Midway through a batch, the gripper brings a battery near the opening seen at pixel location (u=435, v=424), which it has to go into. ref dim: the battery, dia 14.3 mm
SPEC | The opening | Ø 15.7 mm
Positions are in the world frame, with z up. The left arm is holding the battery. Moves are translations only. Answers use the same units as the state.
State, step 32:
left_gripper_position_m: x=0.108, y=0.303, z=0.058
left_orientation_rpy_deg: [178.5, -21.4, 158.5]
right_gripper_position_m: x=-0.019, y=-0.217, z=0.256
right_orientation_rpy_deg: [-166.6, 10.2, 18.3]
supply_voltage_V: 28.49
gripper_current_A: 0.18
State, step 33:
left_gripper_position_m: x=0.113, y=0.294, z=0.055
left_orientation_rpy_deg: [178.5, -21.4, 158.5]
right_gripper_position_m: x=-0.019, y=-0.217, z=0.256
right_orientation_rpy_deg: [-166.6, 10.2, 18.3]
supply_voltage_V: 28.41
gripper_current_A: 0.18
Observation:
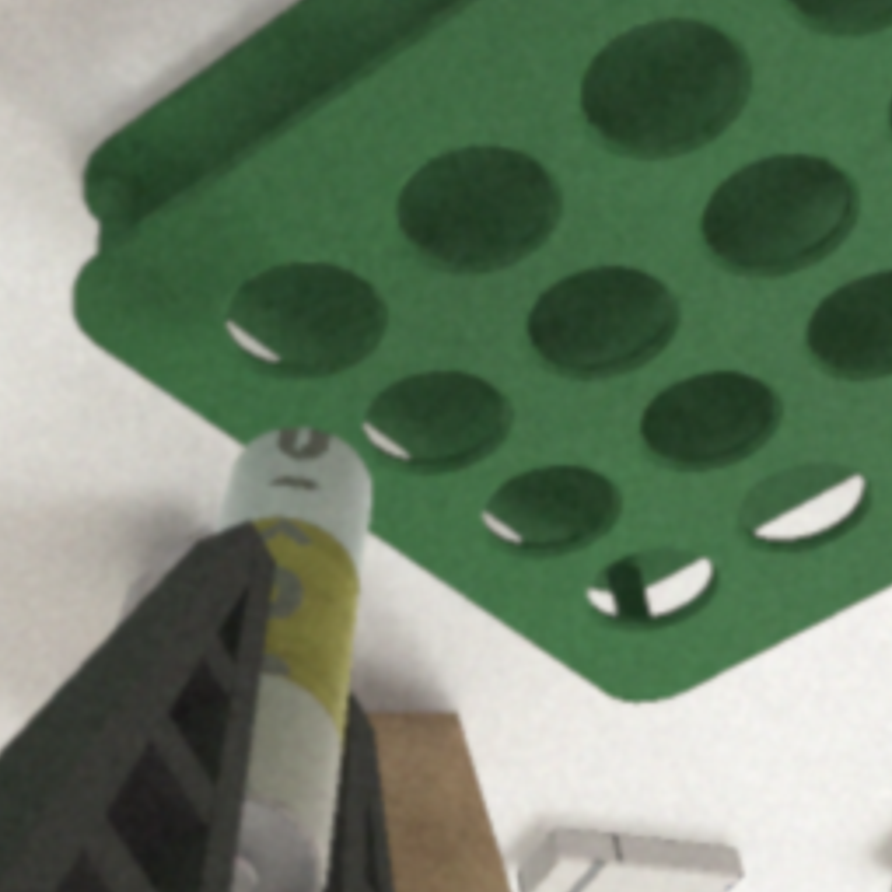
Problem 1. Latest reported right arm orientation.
[-166.6, 10.2, 18.3]
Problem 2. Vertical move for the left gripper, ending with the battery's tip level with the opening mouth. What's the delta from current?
x=0.000, y=0.000, z=-0.013
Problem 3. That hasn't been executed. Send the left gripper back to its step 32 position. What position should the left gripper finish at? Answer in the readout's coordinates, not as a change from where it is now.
x=0.108, y=0.303, z=0.058
